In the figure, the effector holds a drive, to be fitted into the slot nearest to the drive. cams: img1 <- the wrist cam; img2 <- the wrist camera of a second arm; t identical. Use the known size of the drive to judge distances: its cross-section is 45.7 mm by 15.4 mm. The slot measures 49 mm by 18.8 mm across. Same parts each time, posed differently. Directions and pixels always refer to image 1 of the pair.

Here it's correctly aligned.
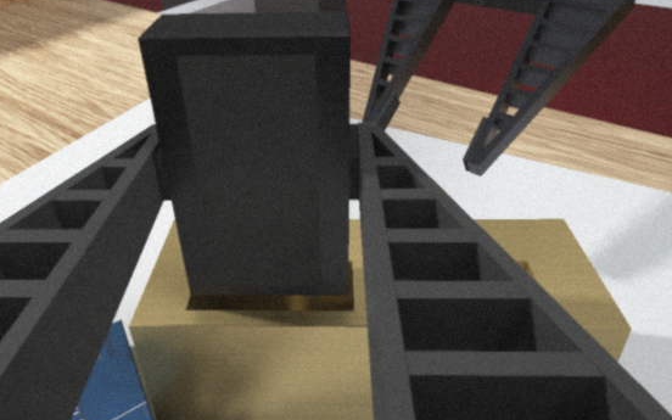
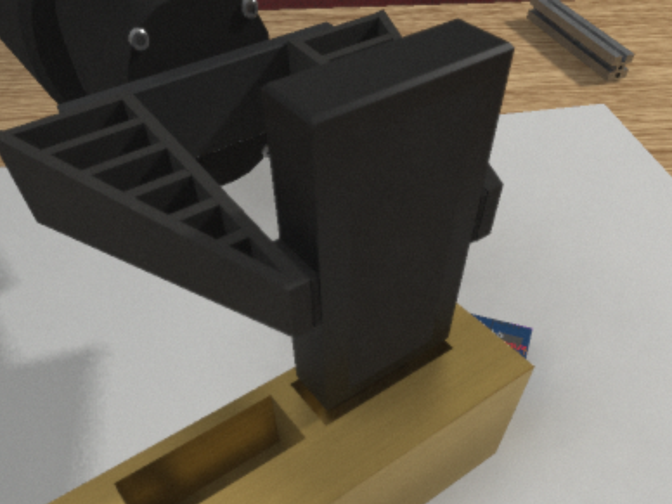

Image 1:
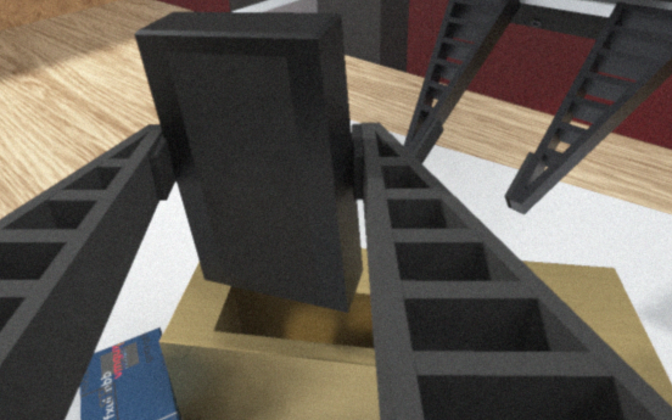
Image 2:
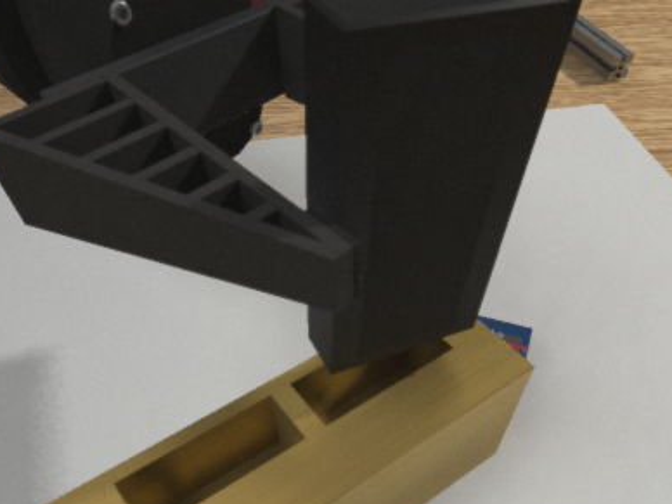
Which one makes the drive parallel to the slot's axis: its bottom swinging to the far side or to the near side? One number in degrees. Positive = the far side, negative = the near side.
1
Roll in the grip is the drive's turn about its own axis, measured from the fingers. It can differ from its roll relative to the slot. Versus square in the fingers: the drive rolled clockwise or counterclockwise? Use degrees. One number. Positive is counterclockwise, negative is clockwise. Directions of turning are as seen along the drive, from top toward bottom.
-18
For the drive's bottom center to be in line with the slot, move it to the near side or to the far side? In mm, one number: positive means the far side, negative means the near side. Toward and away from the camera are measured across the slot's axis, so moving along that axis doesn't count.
-3.1
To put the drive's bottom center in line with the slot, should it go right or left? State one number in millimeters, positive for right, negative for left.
3.8
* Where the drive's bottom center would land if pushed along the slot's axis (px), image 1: (286, 306)

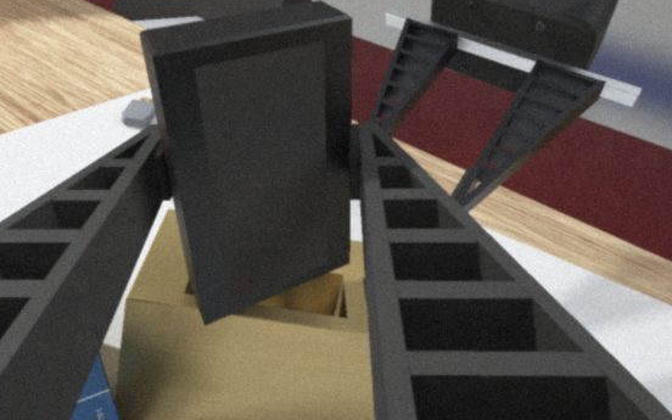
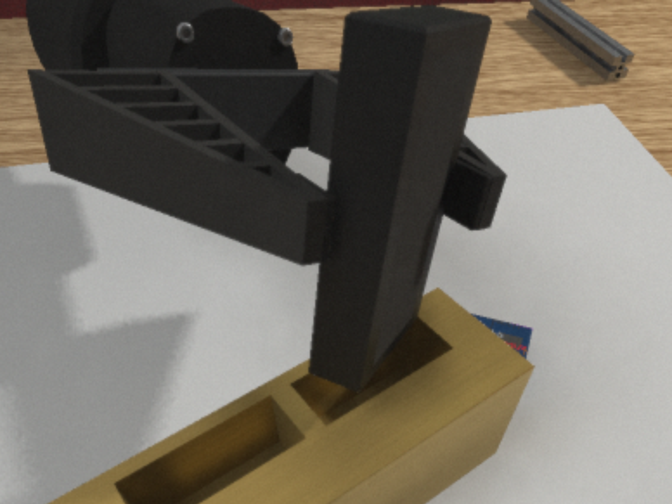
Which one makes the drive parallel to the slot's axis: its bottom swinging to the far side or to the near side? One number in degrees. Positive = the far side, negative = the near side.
-8
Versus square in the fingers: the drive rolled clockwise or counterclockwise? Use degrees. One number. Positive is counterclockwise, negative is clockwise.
29
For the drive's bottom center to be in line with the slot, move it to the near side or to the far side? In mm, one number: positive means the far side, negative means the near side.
3.6
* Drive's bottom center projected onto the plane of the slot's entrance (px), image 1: (268, 291)

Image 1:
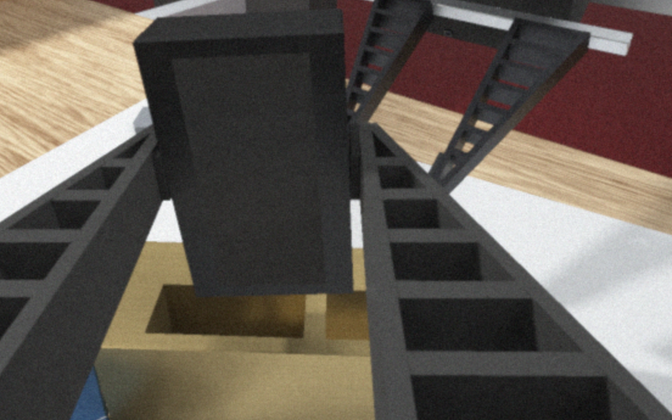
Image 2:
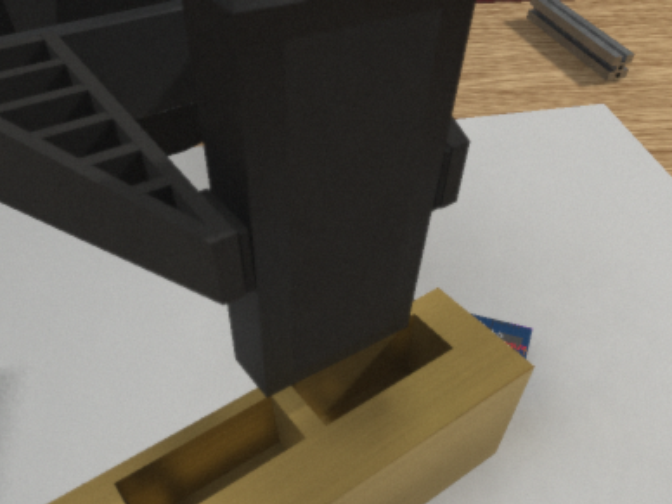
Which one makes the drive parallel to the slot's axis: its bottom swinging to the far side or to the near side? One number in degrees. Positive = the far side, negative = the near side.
1
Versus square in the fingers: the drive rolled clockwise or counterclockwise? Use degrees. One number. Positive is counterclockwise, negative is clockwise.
0
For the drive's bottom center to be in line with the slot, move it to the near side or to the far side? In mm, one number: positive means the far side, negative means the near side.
5.2
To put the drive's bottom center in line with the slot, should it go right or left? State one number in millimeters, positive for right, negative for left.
-15.4
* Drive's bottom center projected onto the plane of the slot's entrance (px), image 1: (278, 317)

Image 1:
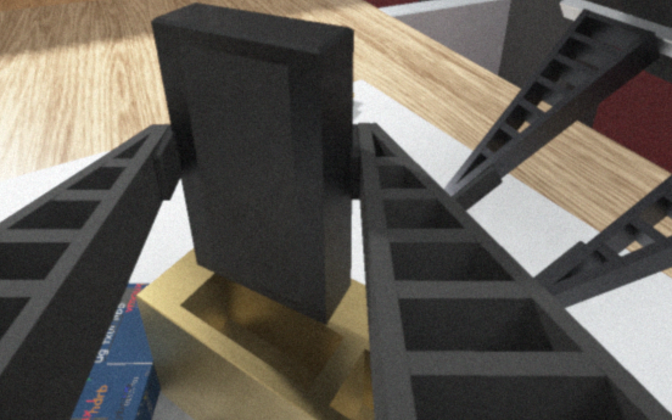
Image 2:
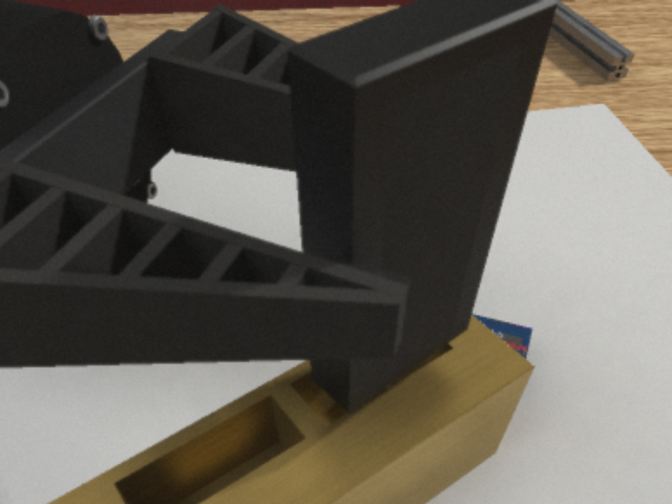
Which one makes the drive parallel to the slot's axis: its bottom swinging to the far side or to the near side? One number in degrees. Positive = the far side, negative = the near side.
0
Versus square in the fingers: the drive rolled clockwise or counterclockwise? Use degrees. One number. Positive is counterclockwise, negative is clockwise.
-28
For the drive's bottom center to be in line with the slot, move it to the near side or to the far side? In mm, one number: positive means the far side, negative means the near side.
-5.4
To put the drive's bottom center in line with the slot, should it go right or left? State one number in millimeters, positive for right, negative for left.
-5.1
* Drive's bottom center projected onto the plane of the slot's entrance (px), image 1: (274, 303)

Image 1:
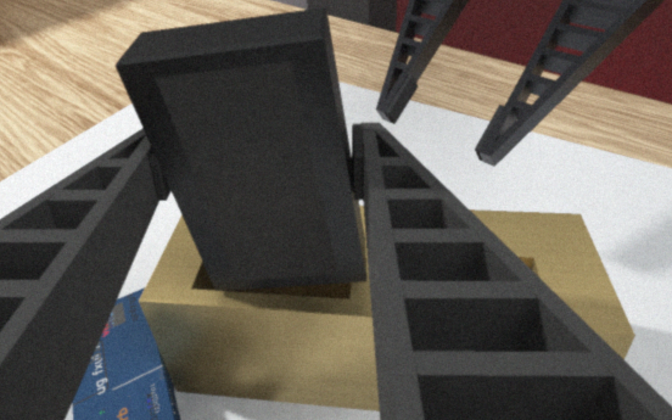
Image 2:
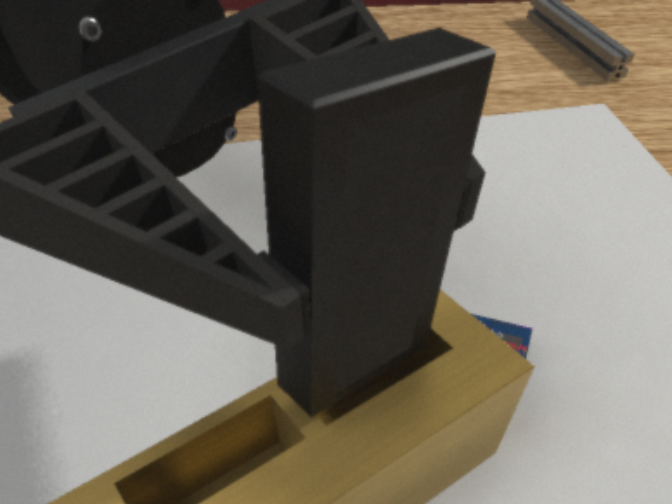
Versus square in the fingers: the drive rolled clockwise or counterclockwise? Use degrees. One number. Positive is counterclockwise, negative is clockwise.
-1
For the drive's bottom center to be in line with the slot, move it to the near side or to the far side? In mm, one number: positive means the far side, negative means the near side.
3.2
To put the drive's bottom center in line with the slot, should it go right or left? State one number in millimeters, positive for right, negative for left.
-5.6
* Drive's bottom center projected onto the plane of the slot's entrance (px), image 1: (293, 272)
